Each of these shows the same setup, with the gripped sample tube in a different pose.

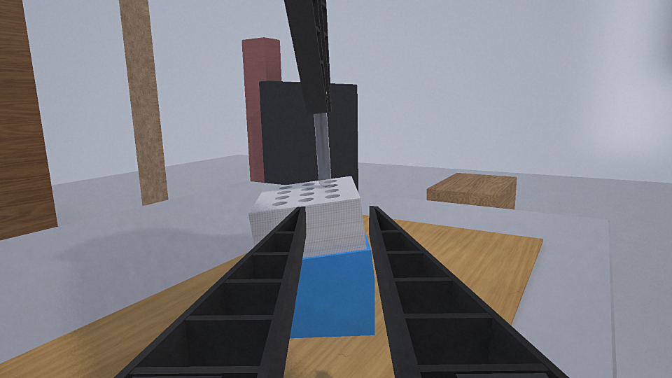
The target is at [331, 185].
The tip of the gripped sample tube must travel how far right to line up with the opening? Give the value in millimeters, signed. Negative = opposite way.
3.8

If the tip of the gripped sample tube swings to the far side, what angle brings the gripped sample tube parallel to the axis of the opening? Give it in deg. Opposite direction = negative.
-0.8
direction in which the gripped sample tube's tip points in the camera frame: [0.06, 0.97, 0.22]

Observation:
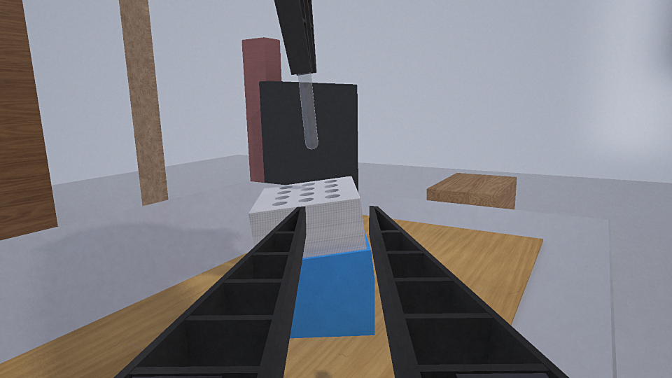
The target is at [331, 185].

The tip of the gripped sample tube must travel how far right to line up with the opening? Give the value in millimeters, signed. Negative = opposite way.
8.8

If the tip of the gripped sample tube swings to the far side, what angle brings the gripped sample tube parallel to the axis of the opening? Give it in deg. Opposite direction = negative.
6.8
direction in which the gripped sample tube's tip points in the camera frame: [0.10, 0.99, 0.09]

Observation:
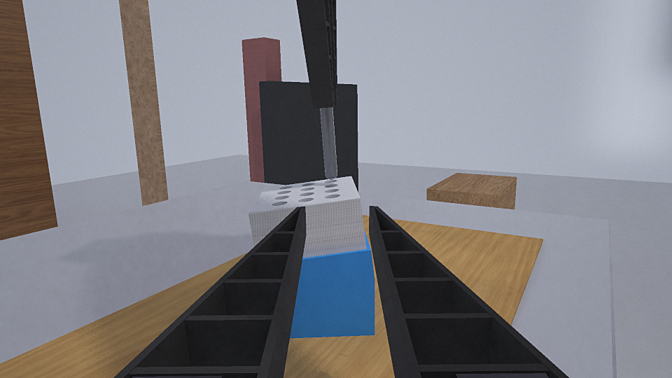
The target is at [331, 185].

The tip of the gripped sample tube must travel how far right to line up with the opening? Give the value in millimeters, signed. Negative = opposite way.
-1.0

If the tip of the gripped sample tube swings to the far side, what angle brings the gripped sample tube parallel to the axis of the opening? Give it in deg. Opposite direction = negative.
-3.2
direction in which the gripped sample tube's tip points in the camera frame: [0.07, 0.96, 0.26]

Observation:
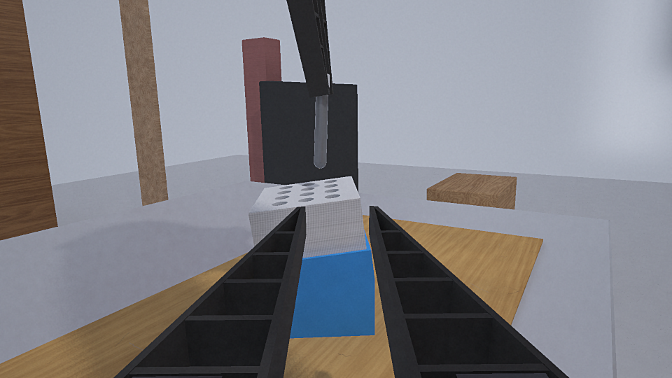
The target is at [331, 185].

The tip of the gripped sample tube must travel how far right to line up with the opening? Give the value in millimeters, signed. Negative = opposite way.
5.7

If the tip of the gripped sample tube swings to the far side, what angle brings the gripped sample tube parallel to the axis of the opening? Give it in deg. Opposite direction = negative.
13.7
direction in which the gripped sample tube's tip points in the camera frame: [-0.02, 1.00, -0.03]

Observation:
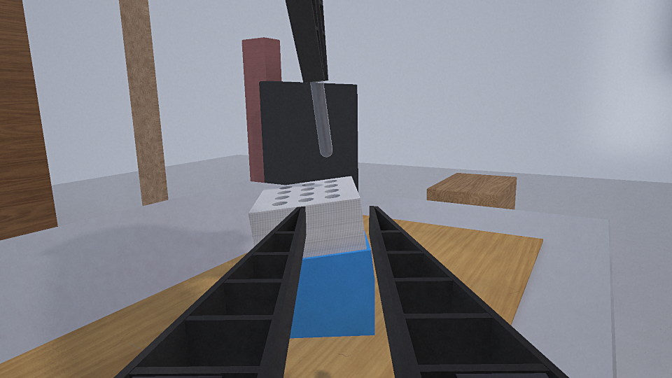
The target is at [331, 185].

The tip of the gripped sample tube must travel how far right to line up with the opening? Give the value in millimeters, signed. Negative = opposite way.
0.0

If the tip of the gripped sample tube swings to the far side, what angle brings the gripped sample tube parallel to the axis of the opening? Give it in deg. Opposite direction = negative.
0.0
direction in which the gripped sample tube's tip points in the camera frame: [0.13, 0.97, 0.21]

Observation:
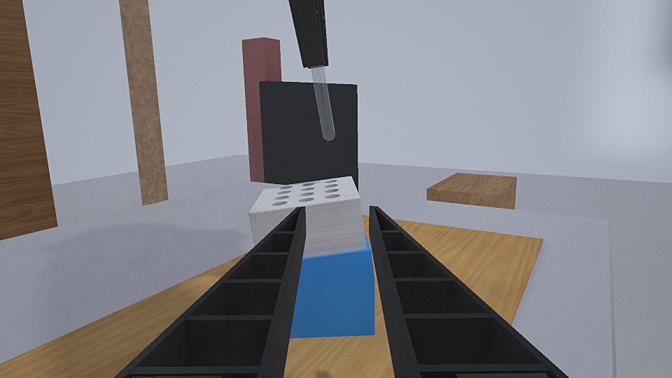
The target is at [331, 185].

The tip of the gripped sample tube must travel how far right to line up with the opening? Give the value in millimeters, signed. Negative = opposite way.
-3.3

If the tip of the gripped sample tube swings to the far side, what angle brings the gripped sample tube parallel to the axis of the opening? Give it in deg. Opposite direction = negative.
-8.7
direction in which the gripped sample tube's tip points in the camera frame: [0.16, 0.92, 0.35]

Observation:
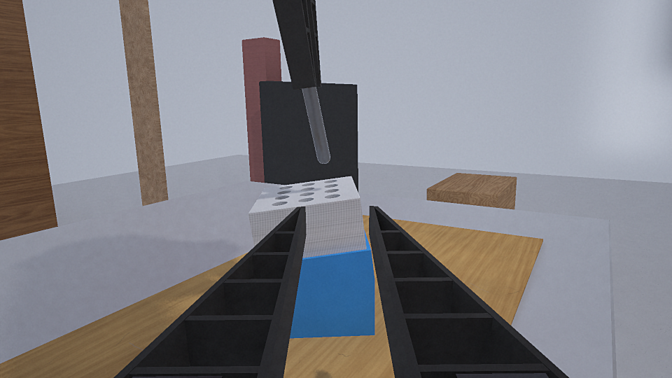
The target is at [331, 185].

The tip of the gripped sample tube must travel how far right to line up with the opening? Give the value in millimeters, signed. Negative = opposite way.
1.9

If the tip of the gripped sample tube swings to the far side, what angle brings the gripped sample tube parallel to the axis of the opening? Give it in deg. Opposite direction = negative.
-13.9
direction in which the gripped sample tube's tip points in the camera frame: [0.18, 0.88, 0.44]

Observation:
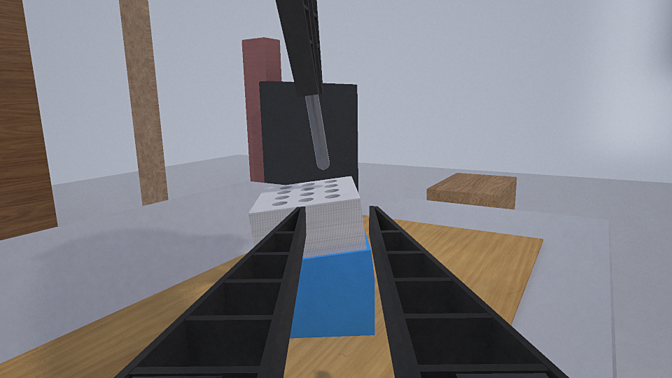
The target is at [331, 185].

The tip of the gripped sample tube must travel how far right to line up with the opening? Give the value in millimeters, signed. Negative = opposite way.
3.0

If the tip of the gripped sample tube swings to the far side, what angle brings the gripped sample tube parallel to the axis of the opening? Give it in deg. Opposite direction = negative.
-5.7
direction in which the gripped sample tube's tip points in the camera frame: [0.15, 0.94, 0.30]
